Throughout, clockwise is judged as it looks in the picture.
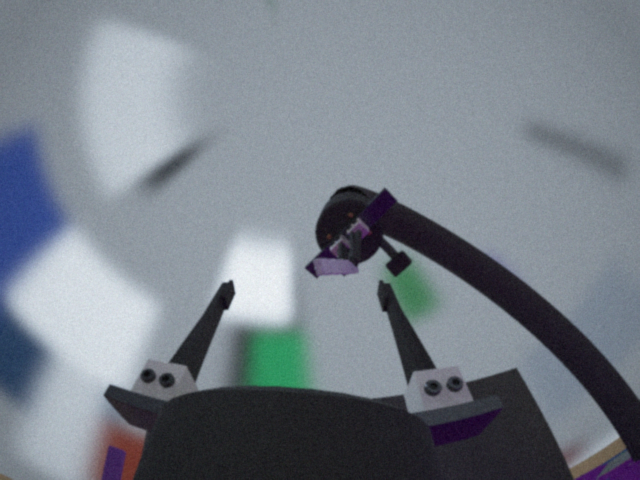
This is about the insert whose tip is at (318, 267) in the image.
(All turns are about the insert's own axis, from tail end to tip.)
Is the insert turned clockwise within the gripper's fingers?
Yes

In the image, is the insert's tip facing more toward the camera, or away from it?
Toward
